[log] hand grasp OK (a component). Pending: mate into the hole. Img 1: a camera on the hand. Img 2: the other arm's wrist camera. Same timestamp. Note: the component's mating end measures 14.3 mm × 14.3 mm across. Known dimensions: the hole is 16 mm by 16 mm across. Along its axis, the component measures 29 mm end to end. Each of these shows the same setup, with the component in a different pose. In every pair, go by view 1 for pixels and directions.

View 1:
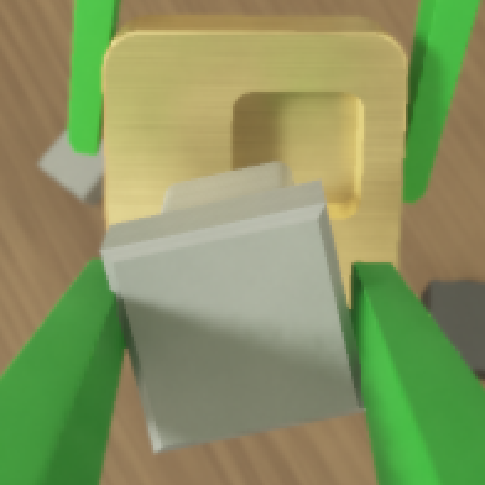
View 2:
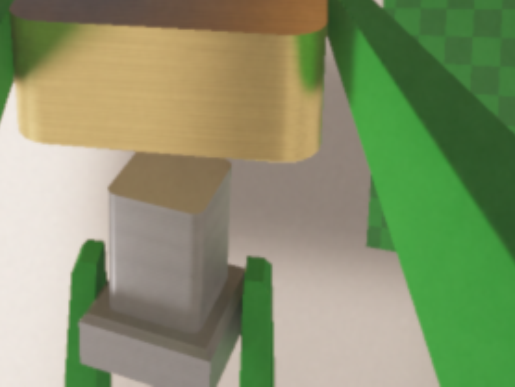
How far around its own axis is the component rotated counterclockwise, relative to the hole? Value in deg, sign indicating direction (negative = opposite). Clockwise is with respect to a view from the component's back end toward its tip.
13

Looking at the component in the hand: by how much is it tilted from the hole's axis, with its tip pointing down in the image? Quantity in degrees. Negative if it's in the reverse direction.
-1

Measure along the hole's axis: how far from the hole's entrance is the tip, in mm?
16 mm

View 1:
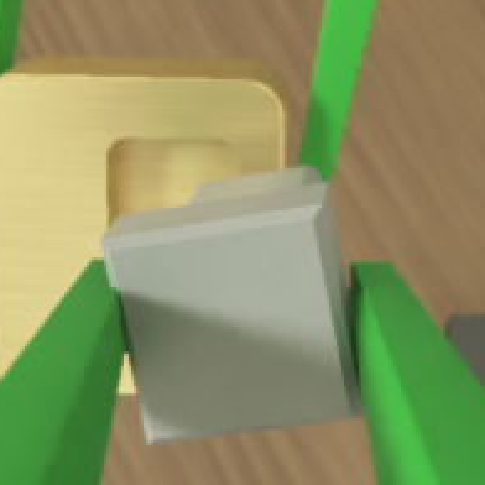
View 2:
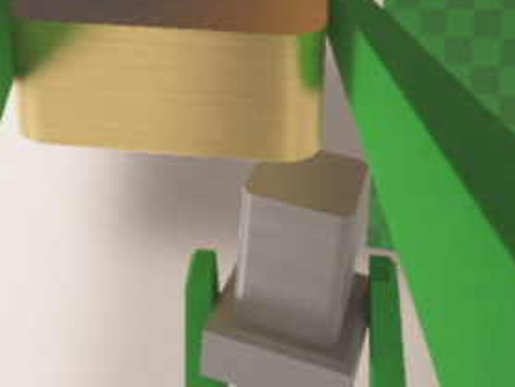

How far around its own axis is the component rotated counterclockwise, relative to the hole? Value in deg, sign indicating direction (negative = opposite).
12

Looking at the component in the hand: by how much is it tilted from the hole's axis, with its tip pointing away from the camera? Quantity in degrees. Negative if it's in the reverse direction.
-2

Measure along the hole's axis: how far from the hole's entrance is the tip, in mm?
11 mm

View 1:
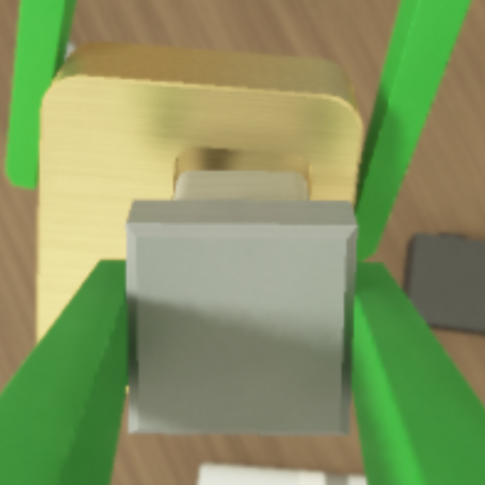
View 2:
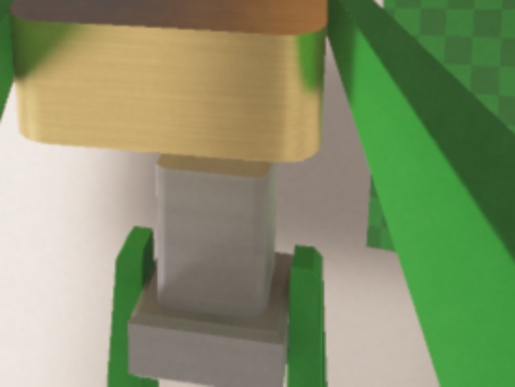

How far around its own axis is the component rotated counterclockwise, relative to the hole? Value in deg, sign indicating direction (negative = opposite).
4

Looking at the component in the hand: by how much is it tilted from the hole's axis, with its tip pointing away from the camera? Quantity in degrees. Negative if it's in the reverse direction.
5

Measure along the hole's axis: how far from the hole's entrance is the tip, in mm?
7 mm

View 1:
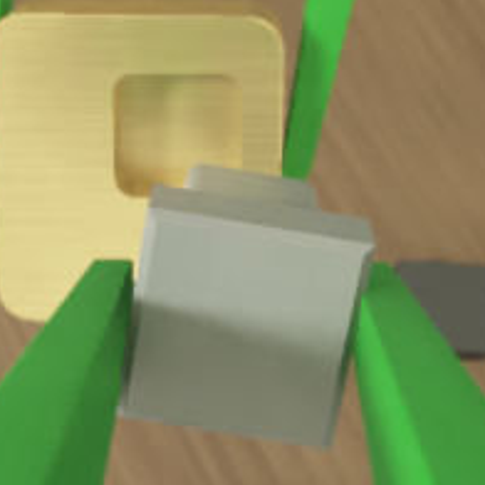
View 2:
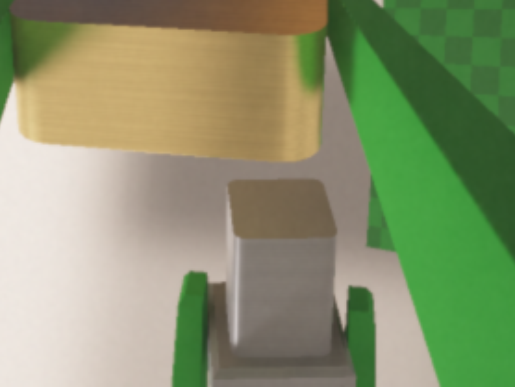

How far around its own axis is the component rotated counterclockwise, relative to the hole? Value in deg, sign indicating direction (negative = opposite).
-9

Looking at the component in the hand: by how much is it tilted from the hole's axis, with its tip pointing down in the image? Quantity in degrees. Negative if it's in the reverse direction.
0

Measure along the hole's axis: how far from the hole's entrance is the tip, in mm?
20 mm

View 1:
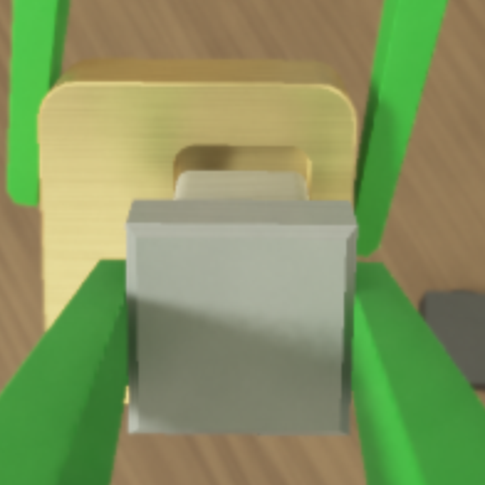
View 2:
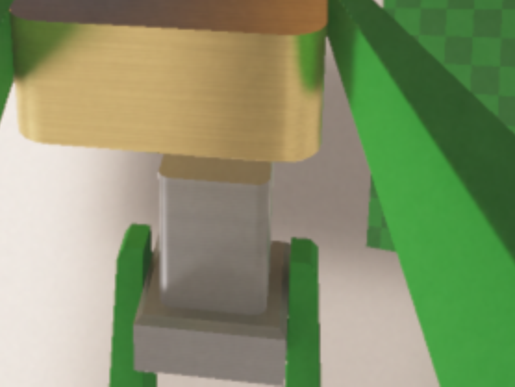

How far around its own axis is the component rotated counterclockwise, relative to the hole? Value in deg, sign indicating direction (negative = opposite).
0

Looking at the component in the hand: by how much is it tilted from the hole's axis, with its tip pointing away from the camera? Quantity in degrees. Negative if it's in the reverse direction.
0

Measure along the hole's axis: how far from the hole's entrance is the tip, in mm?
8 mm
